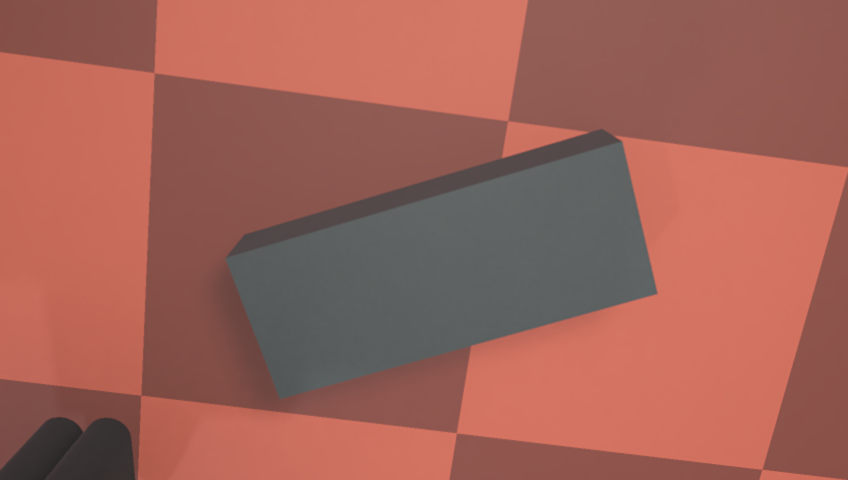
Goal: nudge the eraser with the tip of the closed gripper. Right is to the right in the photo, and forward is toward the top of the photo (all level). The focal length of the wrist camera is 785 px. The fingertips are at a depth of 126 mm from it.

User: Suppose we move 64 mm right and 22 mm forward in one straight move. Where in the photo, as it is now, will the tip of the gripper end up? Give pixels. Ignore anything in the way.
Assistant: (496, 355)

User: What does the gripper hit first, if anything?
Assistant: The eraser

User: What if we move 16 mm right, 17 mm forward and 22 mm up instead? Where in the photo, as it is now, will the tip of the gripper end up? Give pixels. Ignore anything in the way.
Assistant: (138, 457)
